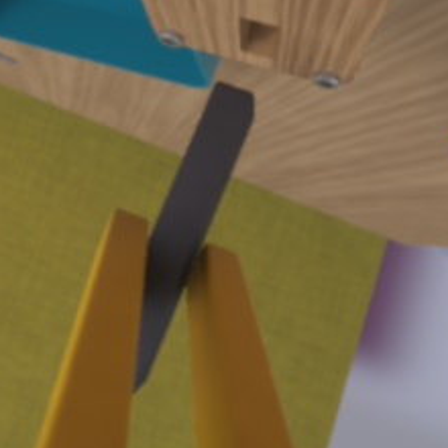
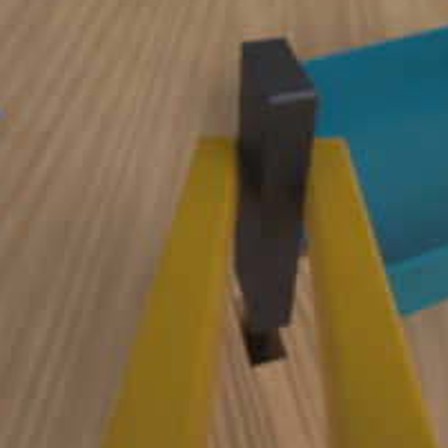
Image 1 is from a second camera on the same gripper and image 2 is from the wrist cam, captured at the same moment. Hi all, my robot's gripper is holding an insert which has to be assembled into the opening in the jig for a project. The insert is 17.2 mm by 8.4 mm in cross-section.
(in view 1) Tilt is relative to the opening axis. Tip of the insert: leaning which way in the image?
Right
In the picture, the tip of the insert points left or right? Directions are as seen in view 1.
right
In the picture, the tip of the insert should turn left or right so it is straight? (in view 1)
left
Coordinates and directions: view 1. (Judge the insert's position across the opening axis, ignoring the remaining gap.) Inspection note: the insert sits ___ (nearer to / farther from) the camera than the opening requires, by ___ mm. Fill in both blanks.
Nearer to, 2 mm
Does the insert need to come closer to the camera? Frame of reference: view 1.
No.
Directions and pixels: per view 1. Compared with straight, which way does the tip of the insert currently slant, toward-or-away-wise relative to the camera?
Toward the camera
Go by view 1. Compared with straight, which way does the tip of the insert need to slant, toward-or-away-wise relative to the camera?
Away from the camera
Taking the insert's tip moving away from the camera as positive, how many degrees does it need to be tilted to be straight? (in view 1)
1.7°
